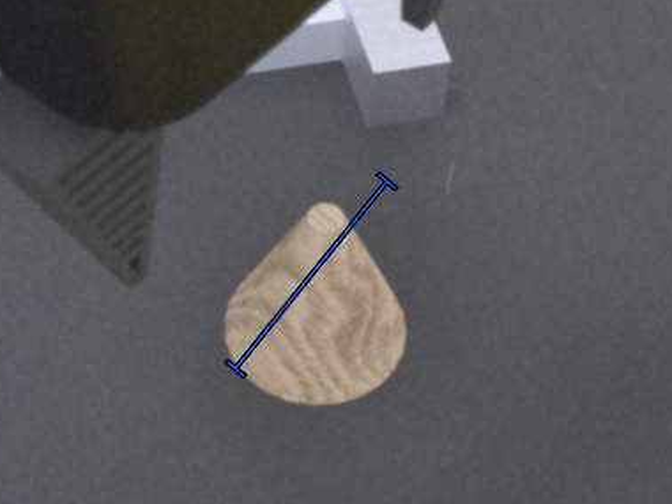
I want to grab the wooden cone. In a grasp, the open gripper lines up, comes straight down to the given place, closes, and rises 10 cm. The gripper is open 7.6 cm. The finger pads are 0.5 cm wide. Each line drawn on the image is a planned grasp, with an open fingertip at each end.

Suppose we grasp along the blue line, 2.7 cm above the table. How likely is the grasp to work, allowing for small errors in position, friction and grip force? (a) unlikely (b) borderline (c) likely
c
